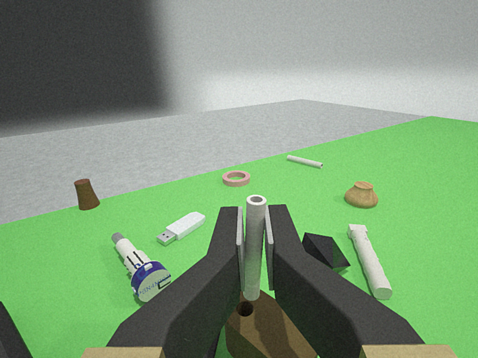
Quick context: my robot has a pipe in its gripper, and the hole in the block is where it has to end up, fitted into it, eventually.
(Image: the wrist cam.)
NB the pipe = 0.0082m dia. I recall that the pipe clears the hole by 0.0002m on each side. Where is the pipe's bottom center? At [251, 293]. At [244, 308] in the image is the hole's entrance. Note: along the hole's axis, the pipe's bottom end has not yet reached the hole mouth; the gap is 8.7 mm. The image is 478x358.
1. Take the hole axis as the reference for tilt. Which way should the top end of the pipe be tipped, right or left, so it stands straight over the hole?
It should be tipped left.
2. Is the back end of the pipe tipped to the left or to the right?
right
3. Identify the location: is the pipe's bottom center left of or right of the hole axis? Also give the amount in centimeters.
0.34 cm right
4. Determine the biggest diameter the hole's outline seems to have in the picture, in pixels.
17
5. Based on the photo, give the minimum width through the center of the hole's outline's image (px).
15
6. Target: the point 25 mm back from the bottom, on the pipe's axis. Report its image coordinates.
[253, 255]
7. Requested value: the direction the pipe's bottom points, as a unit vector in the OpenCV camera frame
[-0.01, 0.90, 0.43]
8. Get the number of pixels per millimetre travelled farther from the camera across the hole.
1.8
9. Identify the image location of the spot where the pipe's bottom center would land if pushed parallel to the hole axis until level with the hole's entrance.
[251, 305]
